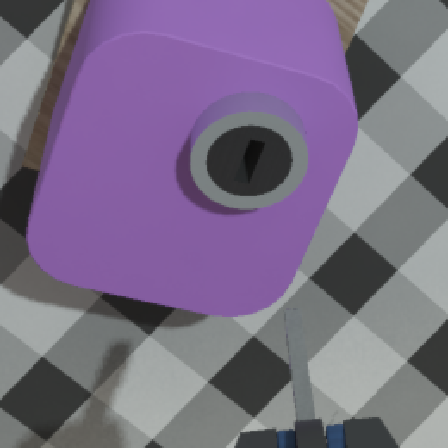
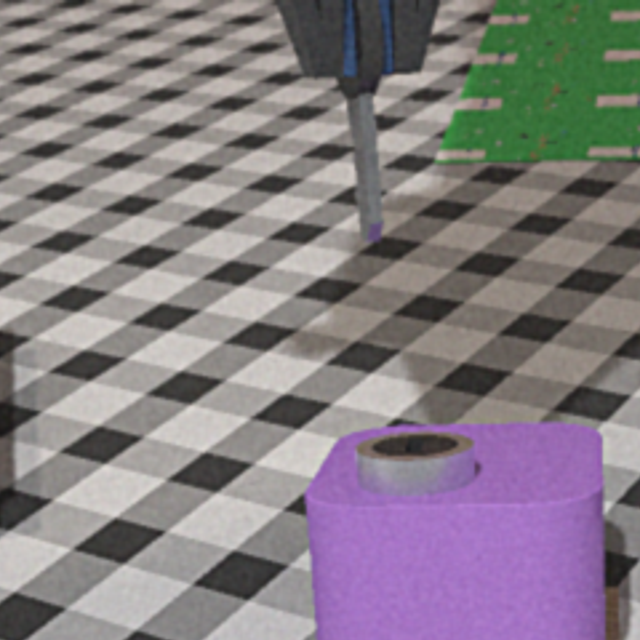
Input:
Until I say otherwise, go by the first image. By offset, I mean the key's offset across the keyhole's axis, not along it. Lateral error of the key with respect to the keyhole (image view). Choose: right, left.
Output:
Right
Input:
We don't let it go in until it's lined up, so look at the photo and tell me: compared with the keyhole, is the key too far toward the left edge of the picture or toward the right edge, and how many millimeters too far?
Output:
Toward the right edge, 4.5 mm
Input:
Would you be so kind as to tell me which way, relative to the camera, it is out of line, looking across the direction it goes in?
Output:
Away from the camera
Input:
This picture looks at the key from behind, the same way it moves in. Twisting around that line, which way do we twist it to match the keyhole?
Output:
Clockwise.
